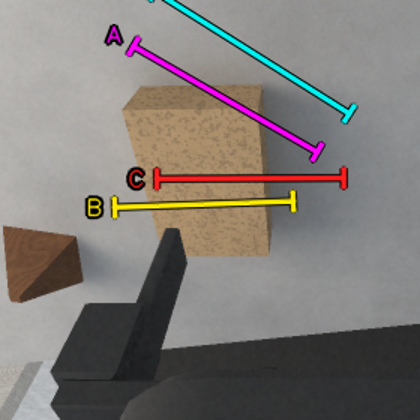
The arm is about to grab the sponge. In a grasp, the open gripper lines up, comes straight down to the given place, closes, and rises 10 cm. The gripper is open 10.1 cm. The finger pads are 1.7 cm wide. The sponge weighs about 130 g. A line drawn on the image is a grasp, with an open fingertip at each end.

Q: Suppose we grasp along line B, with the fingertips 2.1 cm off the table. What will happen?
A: It's held firmly, and lifts cleanly.
